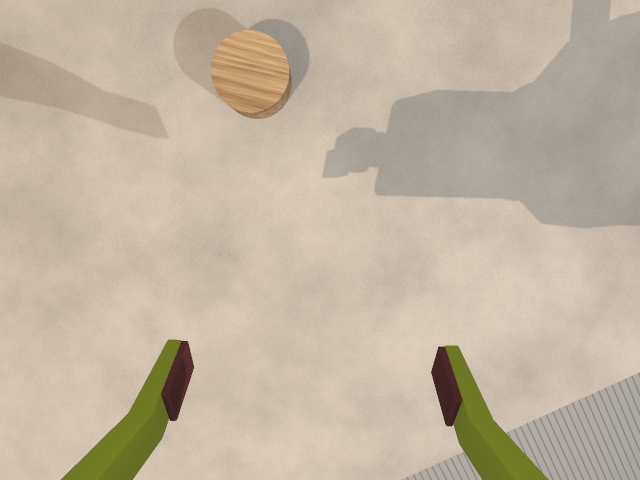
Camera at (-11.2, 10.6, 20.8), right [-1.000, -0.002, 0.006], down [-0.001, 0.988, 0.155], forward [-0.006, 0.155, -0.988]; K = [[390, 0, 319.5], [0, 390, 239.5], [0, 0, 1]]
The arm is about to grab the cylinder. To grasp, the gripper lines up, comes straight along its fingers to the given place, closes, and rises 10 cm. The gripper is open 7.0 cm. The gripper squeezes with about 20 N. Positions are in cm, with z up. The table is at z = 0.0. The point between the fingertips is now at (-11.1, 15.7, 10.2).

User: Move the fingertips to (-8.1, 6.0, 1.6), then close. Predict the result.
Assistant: It's held firmly, and lifts cleanly.
